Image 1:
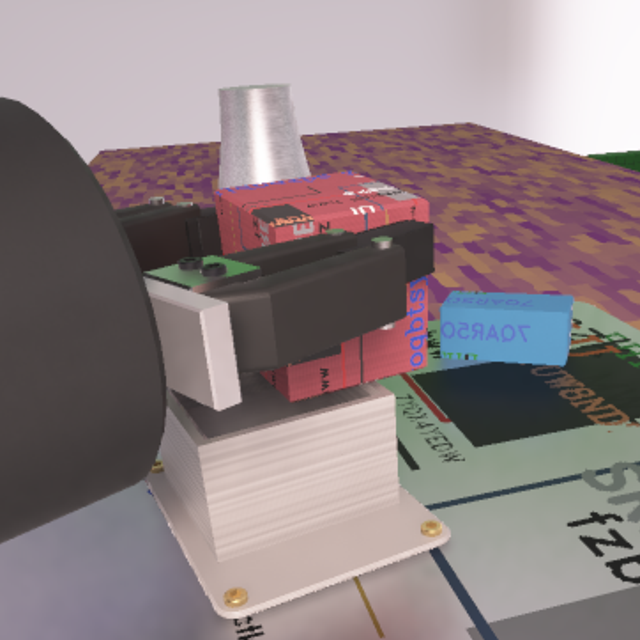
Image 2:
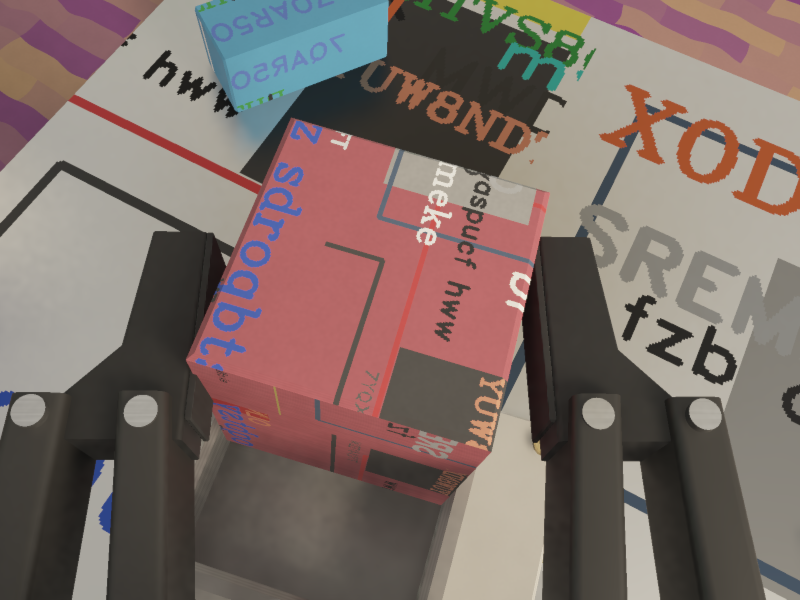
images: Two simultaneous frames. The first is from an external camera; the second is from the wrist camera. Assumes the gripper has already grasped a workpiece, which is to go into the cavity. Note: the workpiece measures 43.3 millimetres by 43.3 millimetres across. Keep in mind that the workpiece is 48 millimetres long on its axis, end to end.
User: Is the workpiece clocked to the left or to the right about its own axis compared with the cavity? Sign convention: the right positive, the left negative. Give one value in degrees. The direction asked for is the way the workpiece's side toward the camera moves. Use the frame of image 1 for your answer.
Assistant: 1
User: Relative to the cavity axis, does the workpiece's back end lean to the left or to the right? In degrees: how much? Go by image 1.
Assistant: Right, 1°
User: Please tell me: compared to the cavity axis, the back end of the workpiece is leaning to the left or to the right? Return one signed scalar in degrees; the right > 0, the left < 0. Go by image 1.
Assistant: 1
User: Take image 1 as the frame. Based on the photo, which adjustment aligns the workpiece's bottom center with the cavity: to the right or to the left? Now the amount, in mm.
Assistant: Left, 19.4 mm
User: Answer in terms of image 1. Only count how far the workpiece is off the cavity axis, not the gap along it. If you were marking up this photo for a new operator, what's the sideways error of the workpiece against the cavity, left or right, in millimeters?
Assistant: Right, 19.4 mm
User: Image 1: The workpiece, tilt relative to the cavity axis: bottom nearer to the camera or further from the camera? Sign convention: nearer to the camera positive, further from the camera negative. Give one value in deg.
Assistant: -3
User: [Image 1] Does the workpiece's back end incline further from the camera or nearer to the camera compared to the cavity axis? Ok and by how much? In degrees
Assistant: Nearer, 3°
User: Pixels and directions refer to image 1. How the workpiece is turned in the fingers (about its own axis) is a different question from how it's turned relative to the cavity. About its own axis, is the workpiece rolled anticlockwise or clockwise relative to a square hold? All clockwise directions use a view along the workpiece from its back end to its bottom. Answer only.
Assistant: Clockwise
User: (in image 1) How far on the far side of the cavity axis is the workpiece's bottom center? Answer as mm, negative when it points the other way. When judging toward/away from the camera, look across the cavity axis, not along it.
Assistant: 6.0
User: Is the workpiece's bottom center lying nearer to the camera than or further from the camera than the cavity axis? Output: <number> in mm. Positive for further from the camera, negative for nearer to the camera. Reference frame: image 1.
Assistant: 6.0
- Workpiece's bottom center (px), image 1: (327, 358)
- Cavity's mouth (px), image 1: (263, 383)
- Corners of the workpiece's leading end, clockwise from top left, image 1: (237, 350), (355, 323), (422, 368), (292, 403)
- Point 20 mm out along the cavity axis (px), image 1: (255, 318)
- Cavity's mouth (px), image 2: (328, 468)
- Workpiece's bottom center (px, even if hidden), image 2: (365, 372)
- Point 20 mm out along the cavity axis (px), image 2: (322, 443)
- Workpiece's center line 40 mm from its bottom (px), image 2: (378, 290)
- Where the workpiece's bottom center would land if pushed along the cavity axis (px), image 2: (365, 377)
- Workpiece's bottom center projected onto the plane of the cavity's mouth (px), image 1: (328, 369)
